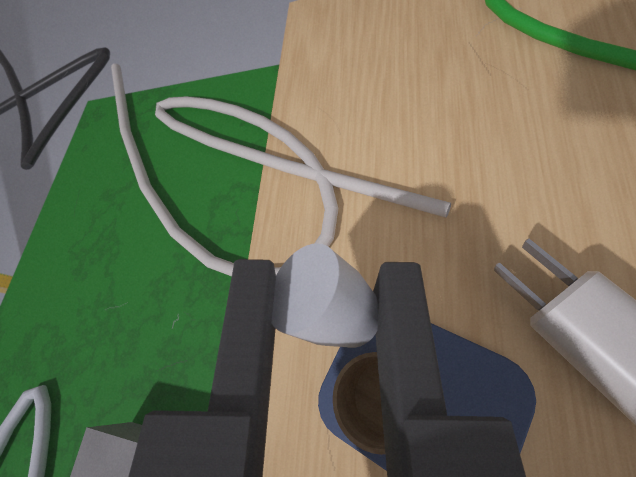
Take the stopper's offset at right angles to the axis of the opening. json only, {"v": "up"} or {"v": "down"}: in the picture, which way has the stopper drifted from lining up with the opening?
{"v": "up"}

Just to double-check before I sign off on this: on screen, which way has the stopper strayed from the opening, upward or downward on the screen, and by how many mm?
Upward, 22.8 mm

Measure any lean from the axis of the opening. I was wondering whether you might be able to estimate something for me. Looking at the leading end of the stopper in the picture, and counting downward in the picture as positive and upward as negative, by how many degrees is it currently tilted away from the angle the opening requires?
+12°

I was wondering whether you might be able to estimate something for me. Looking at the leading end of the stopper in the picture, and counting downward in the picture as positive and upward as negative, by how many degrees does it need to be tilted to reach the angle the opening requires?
-12°

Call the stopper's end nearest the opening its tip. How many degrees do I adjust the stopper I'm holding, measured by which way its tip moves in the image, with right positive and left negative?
-23°

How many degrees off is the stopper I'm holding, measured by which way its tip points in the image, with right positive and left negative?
23°

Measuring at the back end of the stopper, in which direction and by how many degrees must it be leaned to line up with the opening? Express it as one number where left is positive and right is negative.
-23°

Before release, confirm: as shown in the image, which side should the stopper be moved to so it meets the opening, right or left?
Right
